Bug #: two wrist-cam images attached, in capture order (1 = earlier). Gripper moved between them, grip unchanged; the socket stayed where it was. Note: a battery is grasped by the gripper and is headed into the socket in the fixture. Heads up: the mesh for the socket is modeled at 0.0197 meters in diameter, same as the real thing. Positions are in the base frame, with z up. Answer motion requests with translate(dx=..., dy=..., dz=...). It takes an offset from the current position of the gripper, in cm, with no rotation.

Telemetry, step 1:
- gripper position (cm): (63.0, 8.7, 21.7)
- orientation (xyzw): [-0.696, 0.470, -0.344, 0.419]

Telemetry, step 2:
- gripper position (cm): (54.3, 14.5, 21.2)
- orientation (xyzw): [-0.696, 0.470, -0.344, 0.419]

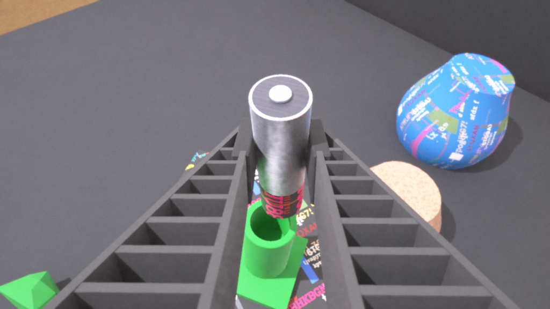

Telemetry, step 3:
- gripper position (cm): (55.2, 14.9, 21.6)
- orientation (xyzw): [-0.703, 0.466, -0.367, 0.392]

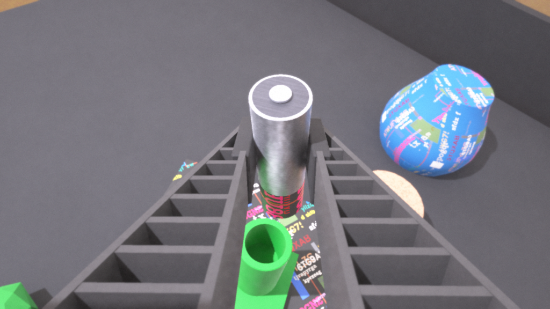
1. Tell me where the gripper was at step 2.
(54.3, 14.5, 21.2)
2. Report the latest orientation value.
[-0.703, 0.466, -0.367, 0.392]
